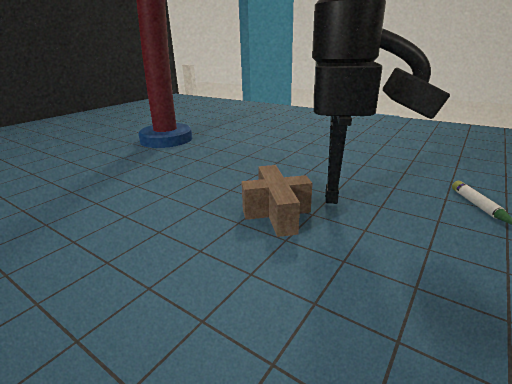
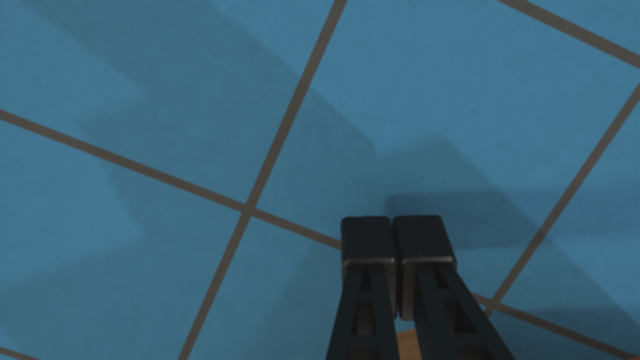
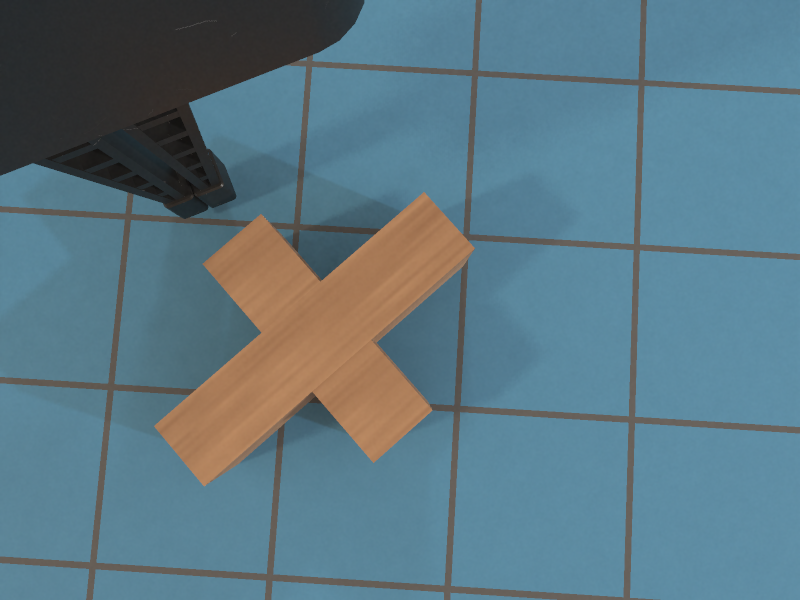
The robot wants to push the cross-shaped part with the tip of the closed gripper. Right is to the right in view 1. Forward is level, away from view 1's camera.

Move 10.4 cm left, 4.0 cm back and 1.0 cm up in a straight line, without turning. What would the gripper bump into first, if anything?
The cross-shaped part
